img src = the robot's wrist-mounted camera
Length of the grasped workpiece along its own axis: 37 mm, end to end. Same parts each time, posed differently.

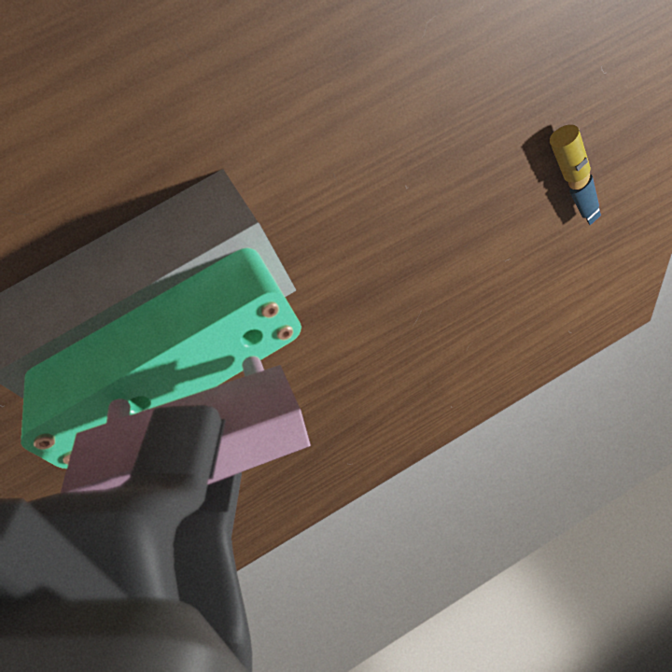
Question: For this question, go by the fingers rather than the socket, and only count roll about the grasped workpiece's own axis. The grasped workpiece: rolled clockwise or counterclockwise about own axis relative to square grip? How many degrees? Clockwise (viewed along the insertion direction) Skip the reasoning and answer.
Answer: 2 degrees counterclockwise
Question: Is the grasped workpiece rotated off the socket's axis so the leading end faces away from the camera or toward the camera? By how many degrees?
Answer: 15 degrees away
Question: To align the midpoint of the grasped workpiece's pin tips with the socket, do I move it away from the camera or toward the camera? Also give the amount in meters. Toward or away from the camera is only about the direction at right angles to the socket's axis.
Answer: 0.0011 m toward
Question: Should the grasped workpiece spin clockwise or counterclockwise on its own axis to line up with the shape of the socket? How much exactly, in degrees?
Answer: 15 degrees counterclockwise
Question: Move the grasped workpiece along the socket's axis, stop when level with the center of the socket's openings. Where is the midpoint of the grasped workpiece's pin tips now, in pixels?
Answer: (185, 377)

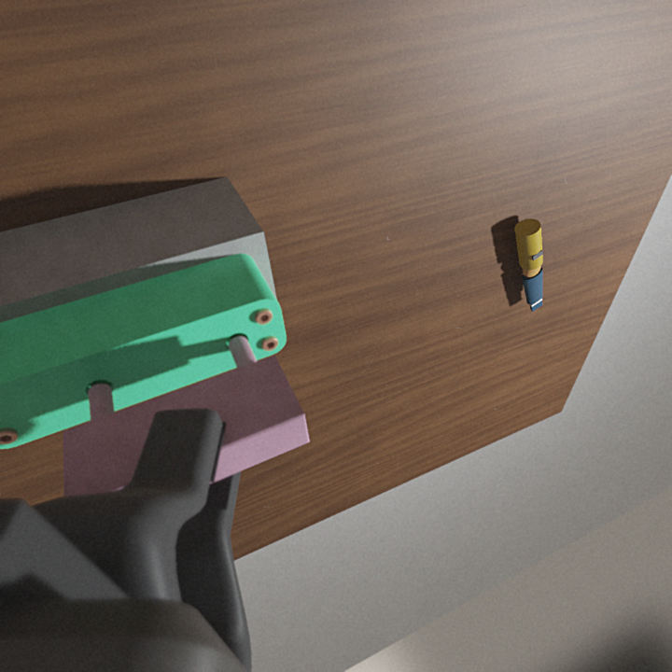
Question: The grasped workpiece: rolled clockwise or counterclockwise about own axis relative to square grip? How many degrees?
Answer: 0 degrees
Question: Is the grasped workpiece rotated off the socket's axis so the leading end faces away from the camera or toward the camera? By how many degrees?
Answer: 0 degrees
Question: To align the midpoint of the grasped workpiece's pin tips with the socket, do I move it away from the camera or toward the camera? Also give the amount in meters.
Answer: 0.0000 m
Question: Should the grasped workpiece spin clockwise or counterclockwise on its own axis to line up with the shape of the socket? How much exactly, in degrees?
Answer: 0 degrees
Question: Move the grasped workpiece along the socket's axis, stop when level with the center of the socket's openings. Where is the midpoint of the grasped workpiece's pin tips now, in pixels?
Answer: (171, 364)

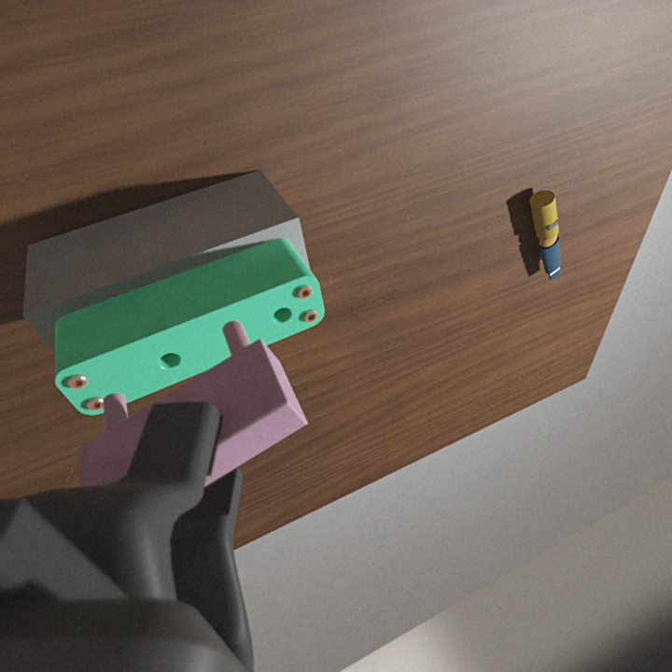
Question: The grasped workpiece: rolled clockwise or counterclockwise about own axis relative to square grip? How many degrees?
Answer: 19 degrees counterclockwise
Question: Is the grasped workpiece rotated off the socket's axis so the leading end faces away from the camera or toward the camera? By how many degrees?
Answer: 2 degrees toward
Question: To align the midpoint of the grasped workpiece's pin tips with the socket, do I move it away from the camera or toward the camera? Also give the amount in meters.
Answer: 0.0099 m away
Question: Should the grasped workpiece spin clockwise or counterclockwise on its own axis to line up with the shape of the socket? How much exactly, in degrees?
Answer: 14 degrees clockwise
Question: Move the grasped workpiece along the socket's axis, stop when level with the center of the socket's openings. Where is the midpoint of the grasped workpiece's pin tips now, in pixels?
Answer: (164, 332)

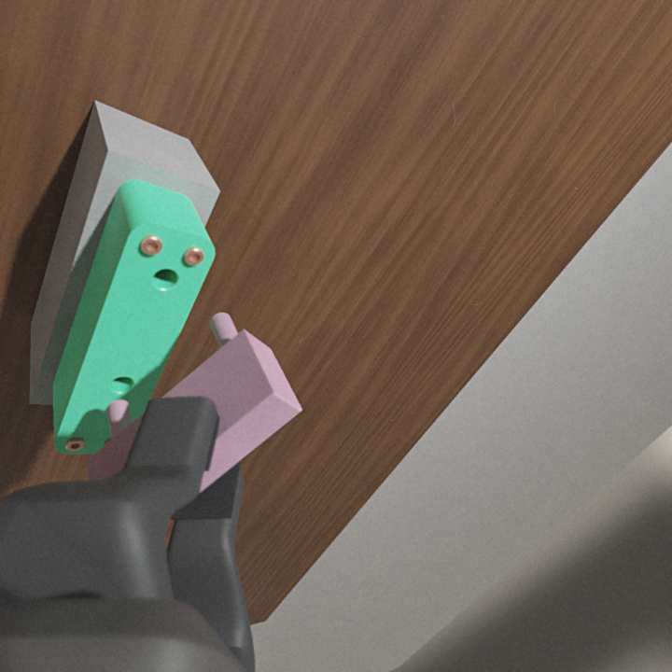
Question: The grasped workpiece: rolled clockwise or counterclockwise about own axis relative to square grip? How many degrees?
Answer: 28 degrees counterclockwise
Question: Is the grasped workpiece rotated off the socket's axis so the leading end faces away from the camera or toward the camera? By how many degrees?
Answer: 1 degree toward
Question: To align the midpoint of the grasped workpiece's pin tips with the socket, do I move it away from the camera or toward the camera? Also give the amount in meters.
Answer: 0.0044 m toward
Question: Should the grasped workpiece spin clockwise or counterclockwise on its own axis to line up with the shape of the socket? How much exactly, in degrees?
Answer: 26 degrees counterclockwise
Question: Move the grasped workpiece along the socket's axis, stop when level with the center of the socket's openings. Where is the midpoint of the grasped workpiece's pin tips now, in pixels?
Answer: (162, 342)

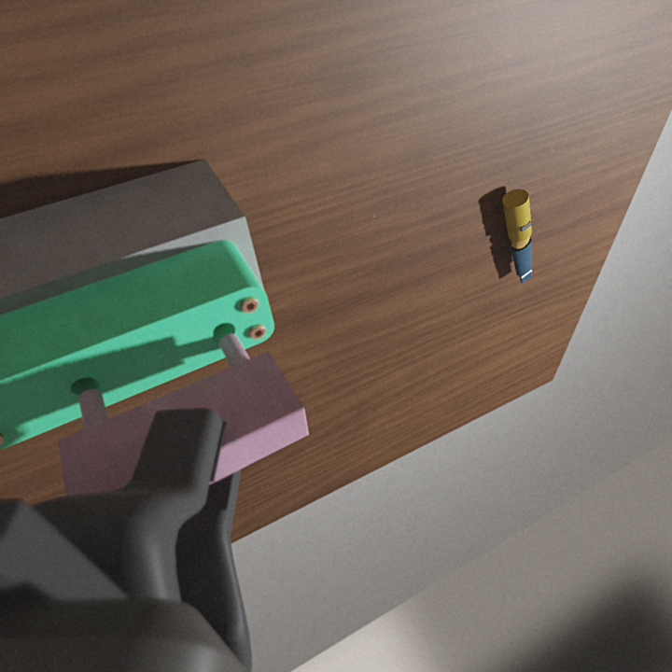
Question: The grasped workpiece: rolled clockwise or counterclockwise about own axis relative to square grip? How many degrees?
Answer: 0 degrees
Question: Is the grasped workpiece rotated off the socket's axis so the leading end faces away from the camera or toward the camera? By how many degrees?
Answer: 1 degree away
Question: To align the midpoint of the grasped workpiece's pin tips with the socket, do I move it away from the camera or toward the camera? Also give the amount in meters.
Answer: 0.0026 m toward
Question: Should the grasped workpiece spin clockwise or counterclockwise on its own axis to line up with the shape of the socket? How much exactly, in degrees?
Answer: 2 degrees counterclockwise
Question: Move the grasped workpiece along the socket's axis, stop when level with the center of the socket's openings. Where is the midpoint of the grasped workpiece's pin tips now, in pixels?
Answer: (161, 364)
